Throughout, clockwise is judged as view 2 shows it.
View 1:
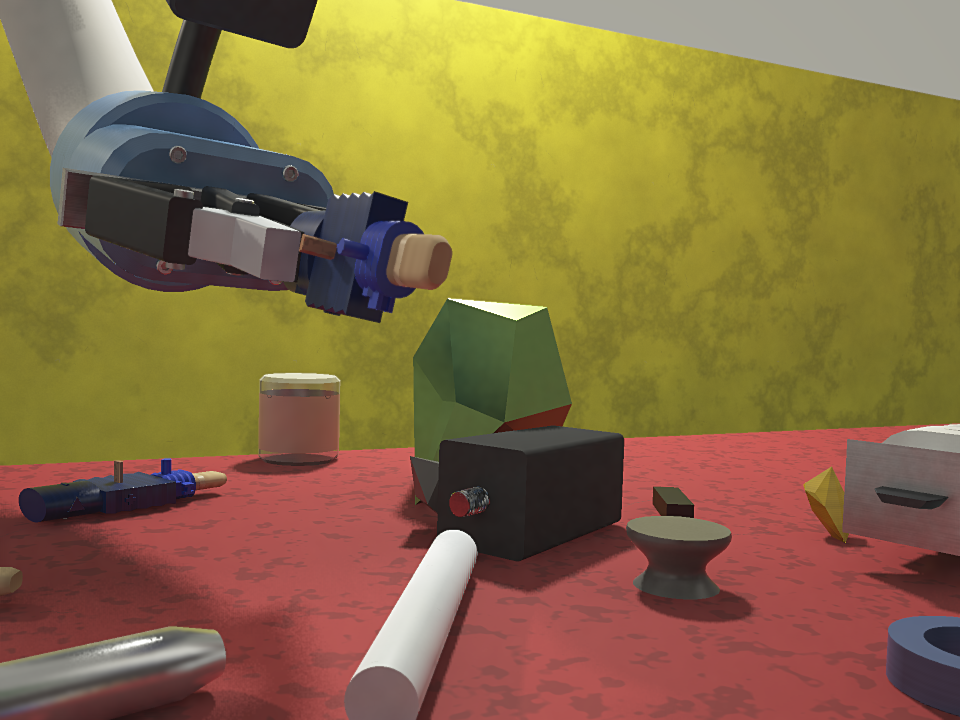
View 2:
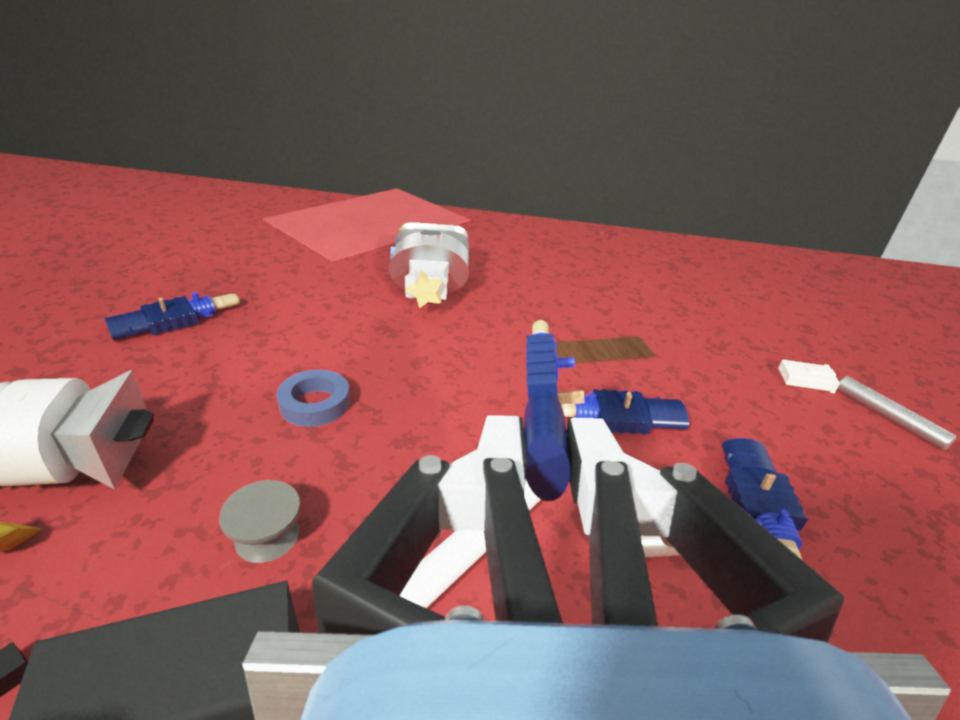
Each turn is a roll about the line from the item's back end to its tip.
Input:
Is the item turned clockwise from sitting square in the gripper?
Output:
no
